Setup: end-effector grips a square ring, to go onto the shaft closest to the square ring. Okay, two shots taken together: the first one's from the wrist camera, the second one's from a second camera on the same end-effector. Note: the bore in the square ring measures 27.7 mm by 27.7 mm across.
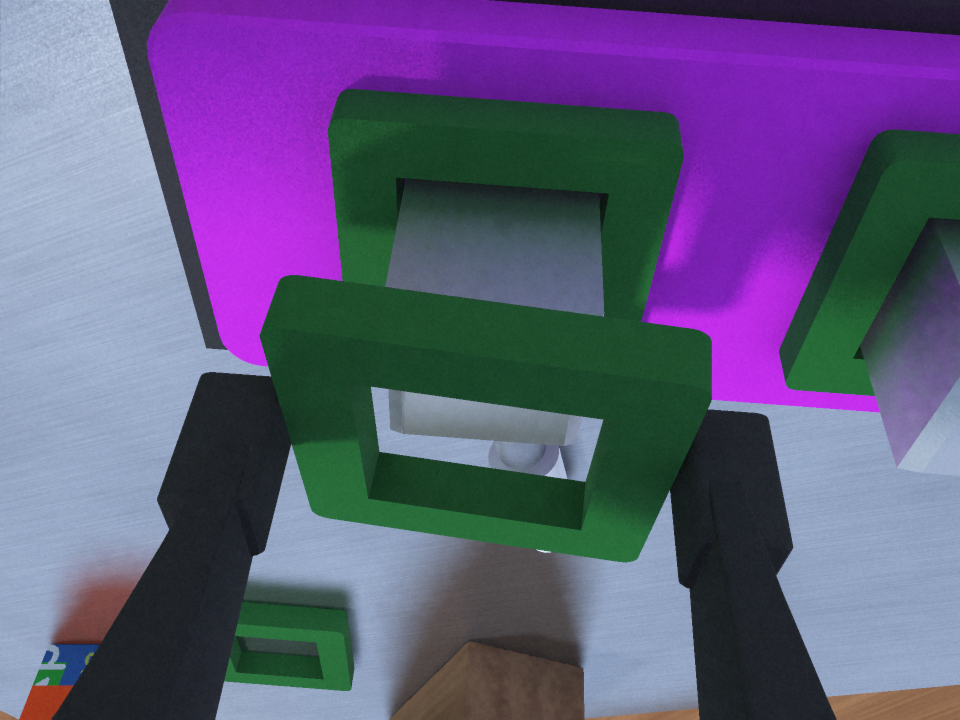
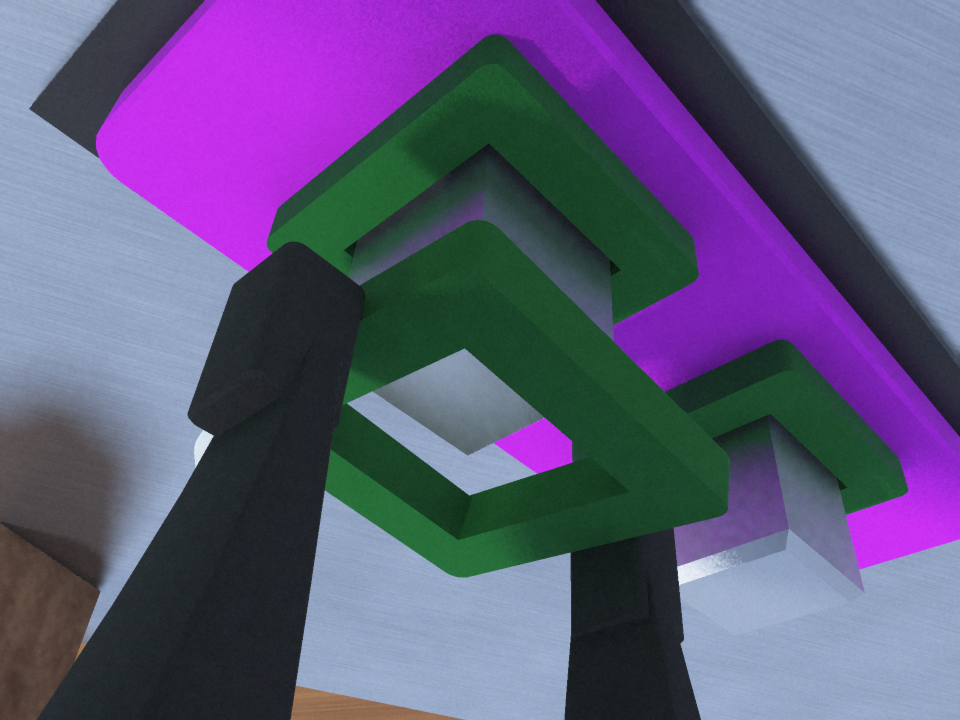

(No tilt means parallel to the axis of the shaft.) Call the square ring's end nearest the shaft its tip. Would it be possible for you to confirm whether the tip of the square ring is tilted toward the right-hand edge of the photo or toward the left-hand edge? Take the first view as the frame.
It is tilted toward the right-hand edge.
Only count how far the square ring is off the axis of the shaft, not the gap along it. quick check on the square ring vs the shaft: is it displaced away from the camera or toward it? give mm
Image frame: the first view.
toward the camera, 0.8 mm
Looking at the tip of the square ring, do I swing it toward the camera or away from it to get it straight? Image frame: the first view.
Away
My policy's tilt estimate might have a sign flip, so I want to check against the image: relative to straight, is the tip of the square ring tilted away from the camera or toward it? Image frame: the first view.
The tip is tilted toward the camera.
